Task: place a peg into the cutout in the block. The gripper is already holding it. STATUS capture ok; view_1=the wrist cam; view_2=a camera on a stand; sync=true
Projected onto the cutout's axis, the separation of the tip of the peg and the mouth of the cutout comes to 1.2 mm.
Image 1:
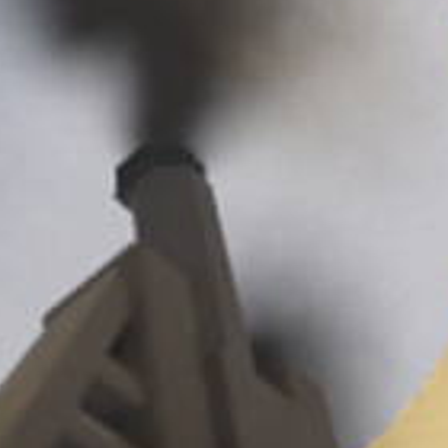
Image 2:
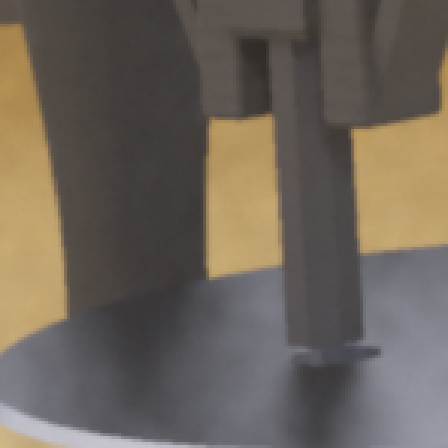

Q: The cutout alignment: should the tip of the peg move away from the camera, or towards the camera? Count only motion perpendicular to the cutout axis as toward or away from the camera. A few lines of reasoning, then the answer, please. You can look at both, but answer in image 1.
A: Image 1: tip at [171, 199], cutout at [160, 182]
Image 2: tip at [326, 339], cutout at [336, 354]
Let g be the gap along the axis, d the offset away from image 1's camera, and s the offset to the right in image 1
s ≈ 0.7 mm
In image 1 it looks 1.5 mm out along the axis: 0.55 g + 0.84 d = 1.5
In image 2 it looks 1.3 mm out along the axis: 0.98 g + 0.2 d - 0.03 s = 1.3
Solving: g = 1.1 mm, d = 1.0 mm
Answer: Towards
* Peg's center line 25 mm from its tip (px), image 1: [208, 402]
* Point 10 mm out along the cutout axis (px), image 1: [172, 252]
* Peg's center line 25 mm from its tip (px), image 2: [308, 49]
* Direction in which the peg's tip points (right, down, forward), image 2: [0.06, 1.00, -0.05]
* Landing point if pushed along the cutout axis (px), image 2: [327, 353]
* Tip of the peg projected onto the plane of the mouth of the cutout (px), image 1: [170, 191]
